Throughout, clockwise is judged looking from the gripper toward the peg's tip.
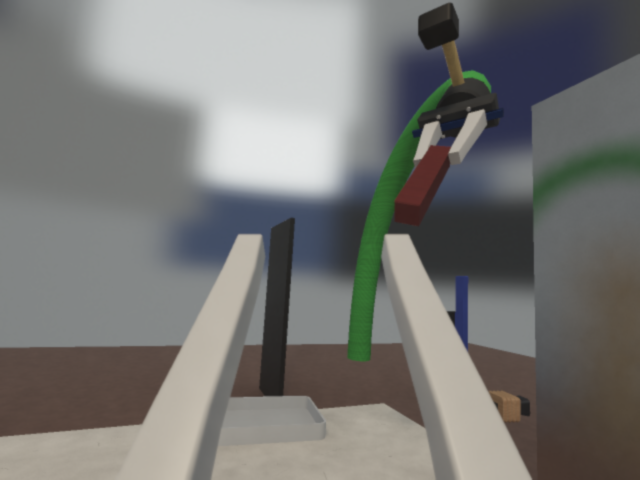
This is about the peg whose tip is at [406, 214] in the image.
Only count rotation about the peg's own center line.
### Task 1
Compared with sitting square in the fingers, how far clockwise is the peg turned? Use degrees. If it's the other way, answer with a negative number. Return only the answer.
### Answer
-17
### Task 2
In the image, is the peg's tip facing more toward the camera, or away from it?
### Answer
Toward
